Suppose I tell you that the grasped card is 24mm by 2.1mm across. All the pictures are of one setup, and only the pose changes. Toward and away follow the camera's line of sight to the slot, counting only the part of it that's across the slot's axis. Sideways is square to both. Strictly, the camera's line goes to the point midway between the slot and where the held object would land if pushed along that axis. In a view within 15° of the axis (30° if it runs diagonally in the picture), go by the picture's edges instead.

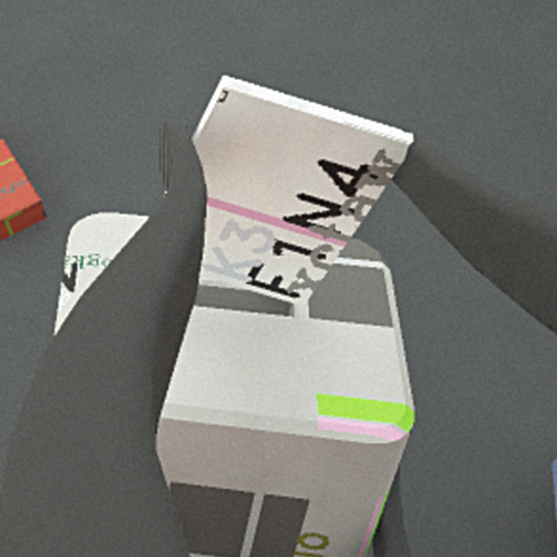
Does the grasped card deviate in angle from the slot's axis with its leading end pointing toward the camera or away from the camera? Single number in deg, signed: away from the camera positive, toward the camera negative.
0.1

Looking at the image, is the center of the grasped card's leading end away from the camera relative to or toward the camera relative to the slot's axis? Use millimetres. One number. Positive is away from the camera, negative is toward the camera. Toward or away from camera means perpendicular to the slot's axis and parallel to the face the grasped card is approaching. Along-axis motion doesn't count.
-3

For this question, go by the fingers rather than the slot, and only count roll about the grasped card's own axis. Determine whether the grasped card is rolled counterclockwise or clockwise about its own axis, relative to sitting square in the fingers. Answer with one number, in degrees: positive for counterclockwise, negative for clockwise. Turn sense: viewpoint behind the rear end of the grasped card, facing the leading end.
-6.4

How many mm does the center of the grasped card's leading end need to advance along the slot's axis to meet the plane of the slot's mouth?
7 mm

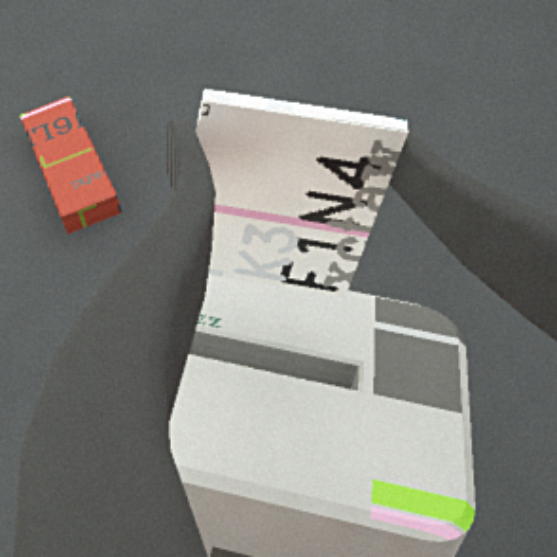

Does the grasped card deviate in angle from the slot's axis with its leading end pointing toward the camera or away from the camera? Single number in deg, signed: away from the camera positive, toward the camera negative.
1.4

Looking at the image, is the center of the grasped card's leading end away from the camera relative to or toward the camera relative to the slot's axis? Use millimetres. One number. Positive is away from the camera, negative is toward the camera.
6

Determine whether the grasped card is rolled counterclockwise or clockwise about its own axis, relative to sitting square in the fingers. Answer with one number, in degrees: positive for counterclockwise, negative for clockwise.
-8.2

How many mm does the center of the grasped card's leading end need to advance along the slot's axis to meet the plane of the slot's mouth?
9 mm

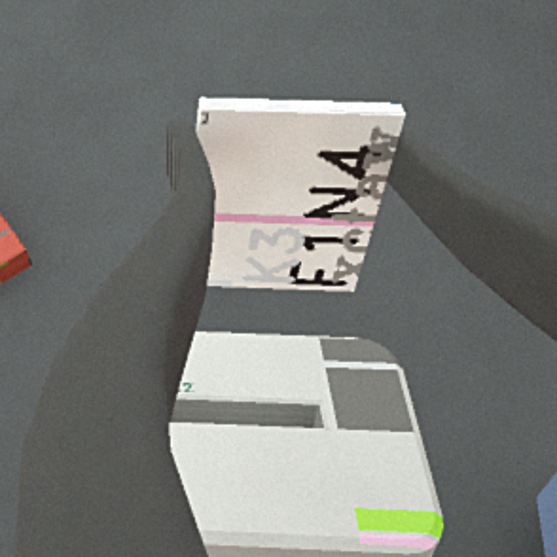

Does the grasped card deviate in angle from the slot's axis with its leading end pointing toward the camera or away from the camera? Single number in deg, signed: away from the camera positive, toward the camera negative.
0.0

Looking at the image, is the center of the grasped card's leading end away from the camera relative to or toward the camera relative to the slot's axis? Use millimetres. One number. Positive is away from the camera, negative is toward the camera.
0

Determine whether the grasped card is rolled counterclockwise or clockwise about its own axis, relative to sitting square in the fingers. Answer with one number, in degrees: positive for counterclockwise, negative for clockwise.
0.0

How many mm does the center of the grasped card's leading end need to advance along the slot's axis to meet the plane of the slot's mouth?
30 mm
